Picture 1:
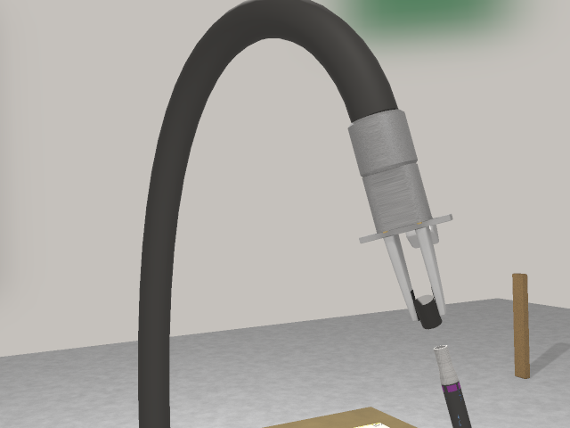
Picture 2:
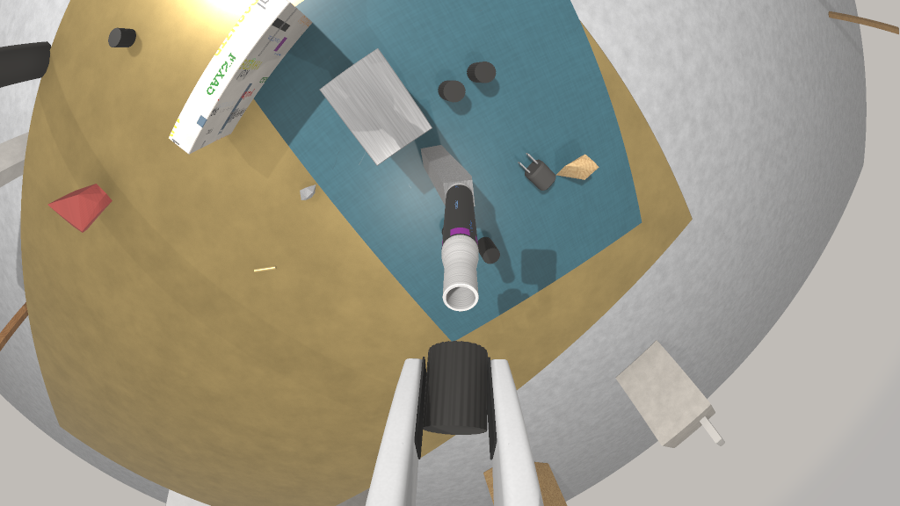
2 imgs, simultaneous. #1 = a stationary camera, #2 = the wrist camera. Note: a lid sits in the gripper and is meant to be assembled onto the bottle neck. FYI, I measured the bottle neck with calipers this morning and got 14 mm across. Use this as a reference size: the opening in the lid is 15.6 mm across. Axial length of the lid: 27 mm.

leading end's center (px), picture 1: (432, 323)
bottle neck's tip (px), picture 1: (440, 347)
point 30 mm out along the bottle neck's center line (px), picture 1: (432, 317)
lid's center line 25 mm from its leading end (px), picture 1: (423, 301)
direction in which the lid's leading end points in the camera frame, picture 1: [0.38, 0.89, 0.26]
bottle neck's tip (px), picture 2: (460, 298)
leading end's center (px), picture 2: (457, 352)
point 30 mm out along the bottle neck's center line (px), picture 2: (461, 357)
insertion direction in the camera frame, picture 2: [0.02, -0.52, 0.85]
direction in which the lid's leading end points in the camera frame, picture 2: [0.05, -0.77, 0.63]
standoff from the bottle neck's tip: 24.6 mm
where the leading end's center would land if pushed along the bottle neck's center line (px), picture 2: (458, 305)
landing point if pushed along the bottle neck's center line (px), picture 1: (438, 348)
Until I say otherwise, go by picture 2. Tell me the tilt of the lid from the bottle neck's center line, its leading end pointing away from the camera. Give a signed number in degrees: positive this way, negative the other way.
-19
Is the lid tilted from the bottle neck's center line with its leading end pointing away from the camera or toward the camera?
toward
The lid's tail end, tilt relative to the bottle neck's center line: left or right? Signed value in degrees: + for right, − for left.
-2
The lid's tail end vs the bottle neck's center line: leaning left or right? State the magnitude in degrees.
left, 2°
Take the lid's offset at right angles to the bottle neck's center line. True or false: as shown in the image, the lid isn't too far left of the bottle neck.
False
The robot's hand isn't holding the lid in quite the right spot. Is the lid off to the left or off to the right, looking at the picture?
It's off to the left.
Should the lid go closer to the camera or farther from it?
Closer
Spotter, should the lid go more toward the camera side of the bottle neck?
Yes
